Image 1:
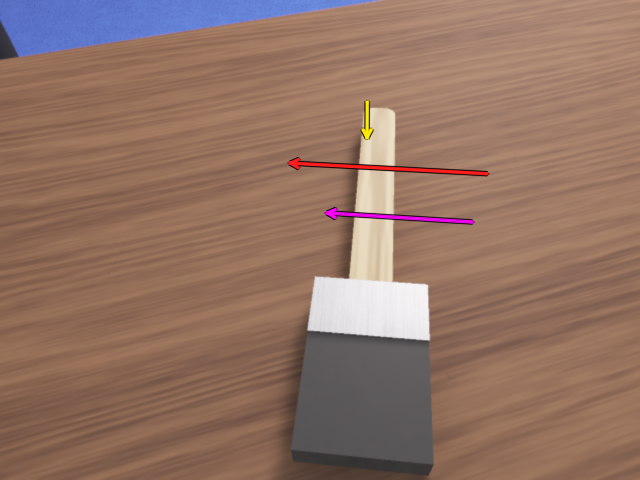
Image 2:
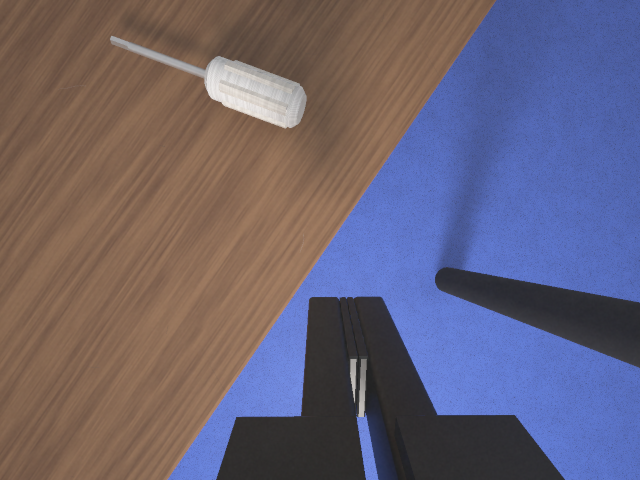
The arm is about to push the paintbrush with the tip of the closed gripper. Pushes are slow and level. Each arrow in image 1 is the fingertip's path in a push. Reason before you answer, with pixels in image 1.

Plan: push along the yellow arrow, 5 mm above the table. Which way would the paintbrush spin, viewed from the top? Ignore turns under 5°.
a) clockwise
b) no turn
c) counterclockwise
Center of mass: [370, 279]
Path: [367, 101] to [367, 137]
Looking along the push, its line passes 2 mm right of the center of mass.
That leaves almost no lever to turn it.
Answer: b
